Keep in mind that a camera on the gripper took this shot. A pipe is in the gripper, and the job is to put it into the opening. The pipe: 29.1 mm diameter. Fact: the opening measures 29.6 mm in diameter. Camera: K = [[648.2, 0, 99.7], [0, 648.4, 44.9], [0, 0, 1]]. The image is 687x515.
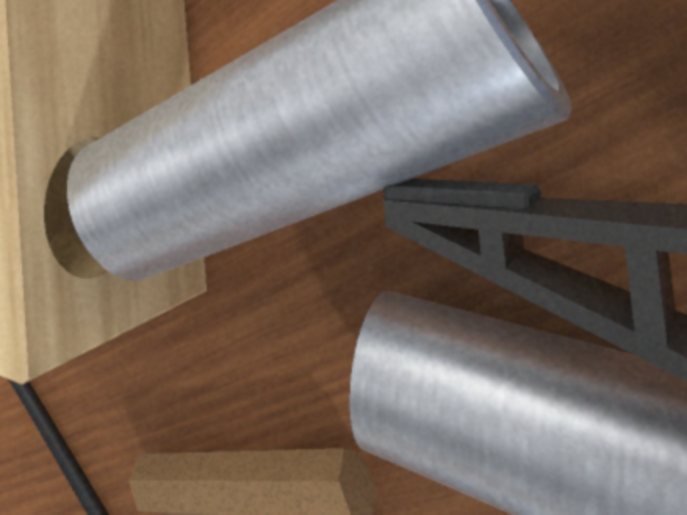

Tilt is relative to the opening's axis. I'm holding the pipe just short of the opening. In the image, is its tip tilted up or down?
Down

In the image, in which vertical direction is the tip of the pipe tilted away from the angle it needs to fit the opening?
Down
